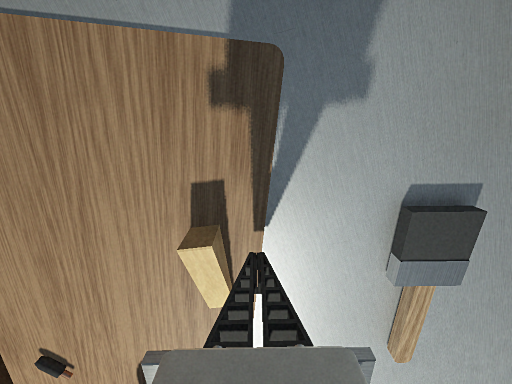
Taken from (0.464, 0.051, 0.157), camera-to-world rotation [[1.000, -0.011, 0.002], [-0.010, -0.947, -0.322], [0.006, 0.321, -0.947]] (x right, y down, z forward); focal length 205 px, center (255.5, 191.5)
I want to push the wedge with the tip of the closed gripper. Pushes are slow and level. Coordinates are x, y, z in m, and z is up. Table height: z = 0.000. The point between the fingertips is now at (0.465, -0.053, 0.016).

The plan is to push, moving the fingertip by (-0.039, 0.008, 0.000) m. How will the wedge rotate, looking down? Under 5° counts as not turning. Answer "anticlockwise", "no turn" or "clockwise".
anticlockwise

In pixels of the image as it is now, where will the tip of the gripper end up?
(208, 248)

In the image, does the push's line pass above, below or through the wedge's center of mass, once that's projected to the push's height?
Above it
